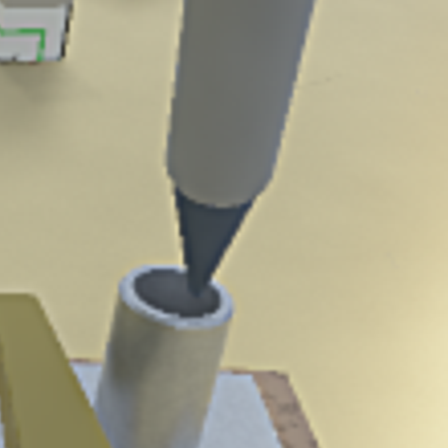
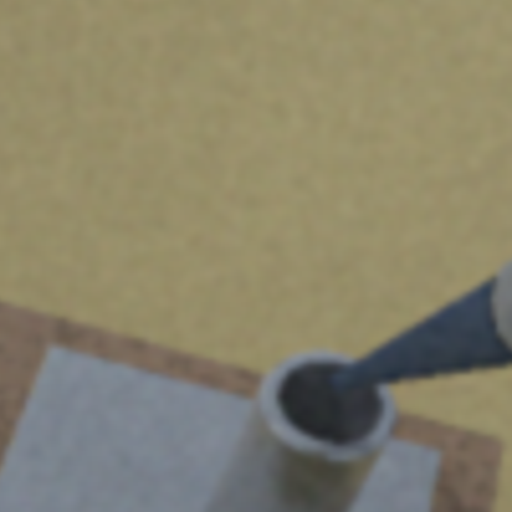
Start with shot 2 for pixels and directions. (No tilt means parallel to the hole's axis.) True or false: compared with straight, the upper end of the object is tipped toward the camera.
True
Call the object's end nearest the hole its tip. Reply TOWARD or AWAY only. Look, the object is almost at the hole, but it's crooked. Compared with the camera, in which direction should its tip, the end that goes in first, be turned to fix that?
TOWARD
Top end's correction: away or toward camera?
away
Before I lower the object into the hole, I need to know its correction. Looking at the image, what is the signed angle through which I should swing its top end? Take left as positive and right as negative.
30°
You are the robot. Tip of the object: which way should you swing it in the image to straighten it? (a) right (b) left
a
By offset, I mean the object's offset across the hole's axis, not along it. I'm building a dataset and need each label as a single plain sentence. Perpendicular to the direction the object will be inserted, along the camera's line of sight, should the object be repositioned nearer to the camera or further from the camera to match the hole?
It should be repositioned nearer to the camera.
